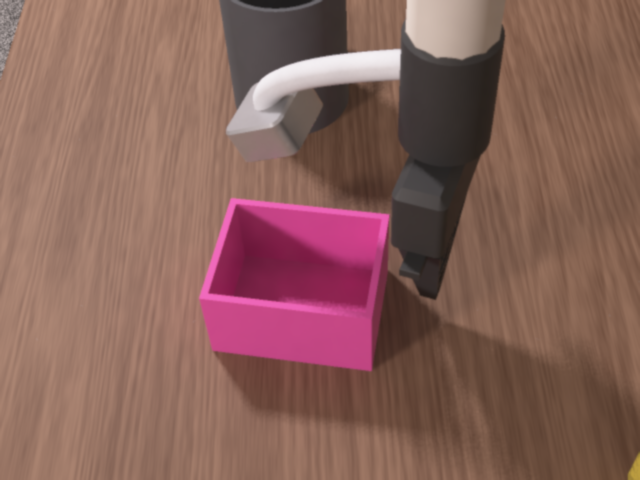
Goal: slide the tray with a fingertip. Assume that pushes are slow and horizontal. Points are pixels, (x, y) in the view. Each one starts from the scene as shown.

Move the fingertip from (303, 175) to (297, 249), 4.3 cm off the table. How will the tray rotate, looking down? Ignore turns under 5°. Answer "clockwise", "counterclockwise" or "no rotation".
no rotation

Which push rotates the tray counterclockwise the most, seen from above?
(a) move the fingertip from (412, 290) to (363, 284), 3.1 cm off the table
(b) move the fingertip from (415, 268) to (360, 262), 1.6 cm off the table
(b)
